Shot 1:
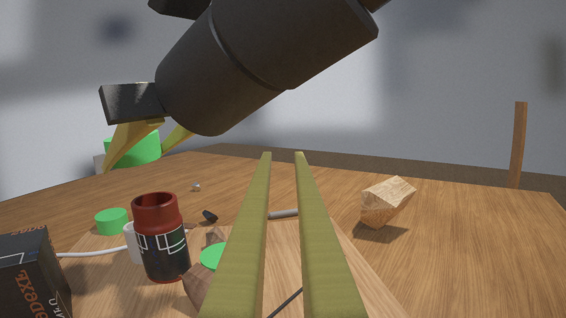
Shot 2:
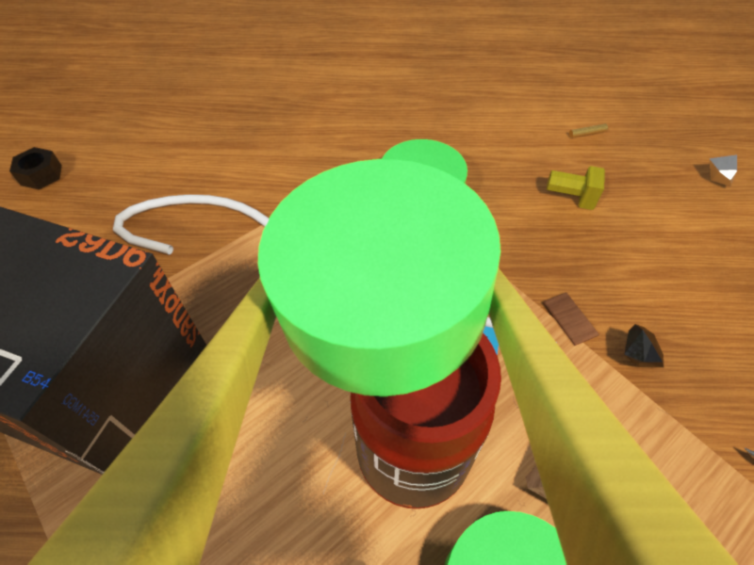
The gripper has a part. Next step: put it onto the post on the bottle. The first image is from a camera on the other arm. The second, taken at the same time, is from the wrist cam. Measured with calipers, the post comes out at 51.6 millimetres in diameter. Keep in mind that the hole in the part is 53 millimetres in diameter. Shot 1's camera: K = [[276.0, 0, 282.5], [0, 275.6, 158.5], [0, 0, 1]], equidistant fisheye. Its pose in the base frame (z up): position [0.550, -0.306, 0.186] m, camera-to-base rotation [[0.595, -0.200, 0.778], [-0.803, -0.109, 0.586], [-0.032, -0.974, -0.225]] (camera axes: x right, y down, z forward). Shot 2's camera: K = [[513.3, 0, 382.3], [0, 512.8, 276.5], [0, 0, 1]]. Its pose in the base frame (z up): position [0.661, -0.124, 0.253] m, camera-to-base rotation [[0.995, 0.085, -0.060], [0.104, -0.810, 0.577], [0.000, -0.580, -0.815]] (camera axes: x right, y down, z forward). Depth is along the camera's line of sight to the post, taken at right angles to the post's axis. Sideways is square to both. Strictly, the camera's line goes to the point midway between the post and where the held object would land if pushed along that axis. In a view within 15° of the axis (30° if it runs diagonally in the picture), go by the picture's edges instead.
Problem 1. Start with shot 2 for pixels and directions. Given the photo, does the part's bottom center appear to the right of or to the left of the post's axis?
left
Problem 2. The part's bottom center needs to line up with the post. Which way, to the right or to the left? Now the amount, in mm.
14.9 mm right
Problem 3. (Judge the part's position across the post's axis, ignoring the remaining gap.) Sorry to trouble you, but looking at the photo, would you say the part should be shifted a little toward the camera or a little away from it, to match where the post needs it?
away
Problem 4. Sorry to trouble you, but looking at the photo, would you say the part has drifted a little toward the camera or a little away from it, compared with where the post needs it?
toward
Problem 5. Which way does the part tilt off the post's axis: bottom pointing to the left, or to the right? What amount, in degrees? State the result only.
3° right
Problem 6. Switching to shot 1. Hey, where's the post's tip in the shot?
(153, 199)
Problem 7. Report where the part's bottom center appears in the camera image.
(134, 159)
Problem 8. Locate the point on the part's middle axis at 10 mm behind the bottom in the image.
(133, 150)
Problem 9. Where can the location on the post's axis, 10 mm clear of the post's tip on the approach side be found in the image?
(151, 190)
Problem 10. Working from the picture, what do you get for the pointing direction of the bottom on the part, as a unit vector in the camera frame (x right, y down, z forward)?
[0.06, 0.96, 0.27]
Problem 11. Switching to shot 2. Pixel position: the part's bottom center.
(383, 298)
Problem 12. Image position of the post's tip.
(427, 367)
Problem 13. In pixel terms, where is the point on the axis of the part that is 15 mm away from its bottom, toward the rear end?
(380, 265)
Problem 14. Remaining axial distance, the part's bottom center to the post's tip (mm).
45.7 mm
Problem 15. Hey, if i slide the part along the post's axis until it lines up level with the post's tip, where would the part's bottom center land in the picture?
(383, 370)
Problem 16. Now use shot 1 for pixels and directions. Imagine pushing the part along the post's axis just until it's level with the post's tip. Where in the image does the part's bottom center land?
(142, 203)
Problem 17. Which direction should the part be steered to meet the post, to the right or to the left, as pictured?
It should be steered to the right.
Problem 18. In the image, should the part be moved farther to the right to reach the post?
Yes
